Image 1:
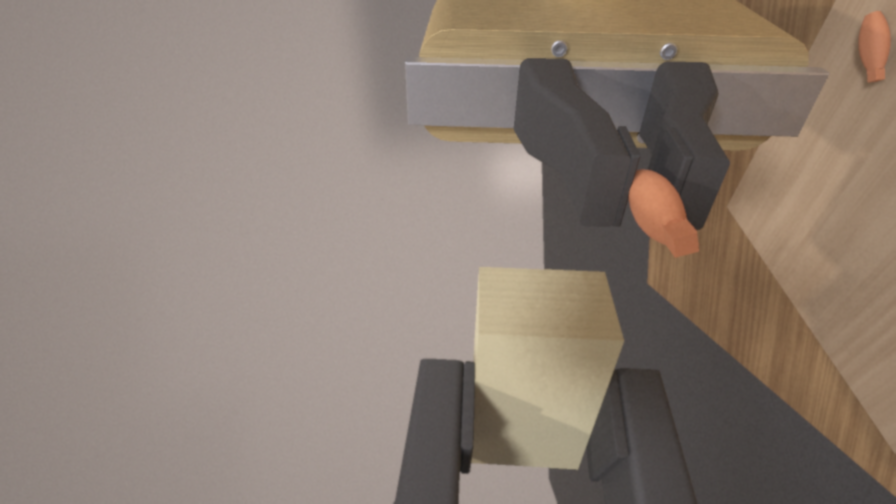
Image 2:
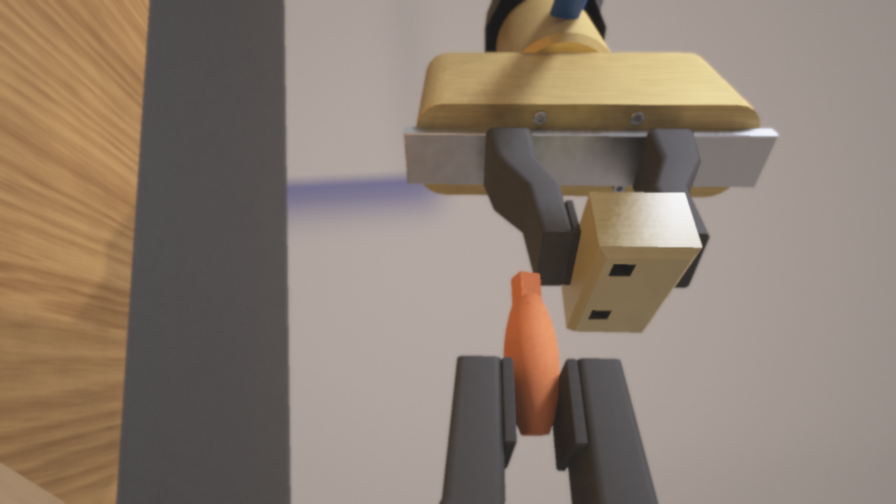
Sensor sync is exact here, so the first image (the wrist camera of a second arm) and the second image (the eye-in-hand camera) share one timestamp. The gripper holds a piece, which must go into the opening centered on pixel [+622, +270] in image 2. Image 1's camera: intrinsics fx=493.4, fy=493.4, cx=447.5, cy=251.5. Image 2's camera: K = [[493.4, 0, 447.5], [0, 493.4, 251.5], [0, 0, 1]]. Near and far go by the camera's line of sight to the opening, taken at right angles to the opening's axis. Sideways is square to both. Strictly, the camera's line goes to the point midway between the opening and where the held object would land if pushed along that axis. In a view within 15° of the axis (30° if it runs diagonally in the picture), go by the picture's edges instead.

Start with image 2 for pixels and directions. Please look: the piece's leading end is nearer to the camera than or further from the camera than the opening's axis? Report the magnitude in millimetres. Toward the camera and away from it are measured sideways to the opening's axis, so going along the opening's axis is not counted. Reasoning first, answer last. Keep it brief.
Image 2: tip at (525, 275), opening at (622, 270)
Image 1: tip at (686, 245), opening at (561, 290)
Let g be the gap along the axis, d the offset away from image 2's camera, and s the offset to the right in image 2
s ≈ -21.9 mm
In image 2 it looks -2.4 mm out along the axis: 0.85 g + 0.52 d + 0.05 s = -2.4
In image 1 it looks 5.2 mm out along the axis: 0.7 g - 0.61 d + 0.36 s = 5.2
Solving: g = 6.8 mm, d = -13.6 mm
Final answer: Nearer, 13.6 mm
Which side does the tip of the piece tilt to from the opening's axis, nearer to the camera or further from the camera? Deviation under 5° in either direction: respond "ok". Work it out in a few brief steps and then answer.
If it were straight, the piece would be seen about 58° from end-on
It's seen about 68° from end-on
Its back end leans 68 - 58 = 10° further from the camera, so its tip points nearer to the camera
Final answer: Nearer
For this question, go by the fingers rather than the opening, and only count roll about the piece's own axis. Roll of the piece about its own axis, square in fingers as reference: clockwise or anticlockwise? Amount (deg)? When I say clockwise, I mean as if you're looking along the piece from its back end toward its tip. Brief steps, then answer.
Across its tip, its midline runs from (515, 274) to (534, 277)
Square in the fingers, that would run from (514, 275) to (535, 275)
So it's rolled about 20° clockwise
Final answer: Clockwise, 20°
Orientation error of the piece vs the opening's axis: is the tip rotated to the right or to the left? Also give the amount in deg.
Right, 1°
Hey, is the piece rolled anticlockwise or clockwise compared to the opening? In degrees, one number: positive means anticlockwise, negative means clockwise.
-20
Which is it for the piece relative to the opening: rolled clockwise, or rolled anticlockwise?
Clockwise
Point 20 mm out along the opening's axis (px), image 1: (550, 230)
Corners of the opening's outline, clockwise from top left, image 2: (613, 264), (636, 264), (630, 276), (607, 276)
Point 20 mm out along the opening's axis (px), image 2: (637, 346)
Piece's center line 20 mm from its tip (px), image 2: (530, 365)
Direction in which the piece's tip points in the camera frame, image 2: [0.01, -0.91, 0.42]
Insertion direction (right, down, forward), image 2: [0.03, -0.82, 0.57]
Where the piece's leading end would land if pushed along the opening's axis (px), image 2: (523, 251)
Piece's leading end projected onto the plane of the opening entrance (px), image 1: (697, 267)
